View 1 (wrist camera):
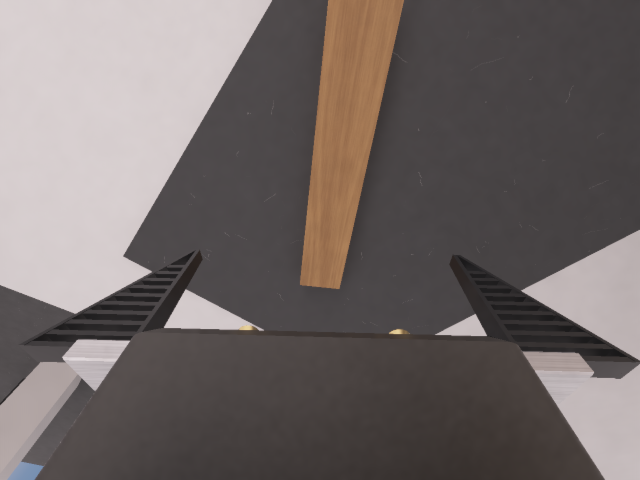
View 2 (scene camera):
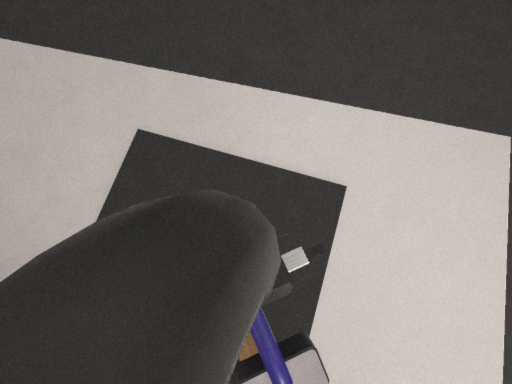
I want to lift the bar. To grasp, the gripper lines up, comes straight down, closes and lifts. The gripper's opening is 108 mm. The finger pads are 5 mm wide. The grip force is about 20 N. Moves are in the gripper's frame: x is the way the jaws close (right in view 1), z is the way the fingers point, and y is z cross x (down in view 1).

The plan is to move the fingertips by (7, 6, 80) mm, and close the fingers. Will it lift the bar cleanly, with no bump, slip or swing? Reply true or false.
false

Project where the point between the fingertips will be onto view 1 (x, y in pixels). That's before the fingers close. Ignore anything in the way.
(337, 191)

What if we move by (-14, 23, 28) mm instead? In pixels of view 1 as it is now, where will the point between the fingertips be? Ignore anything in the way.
(300, 257)

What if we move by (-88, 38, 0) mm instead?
(155, 310)
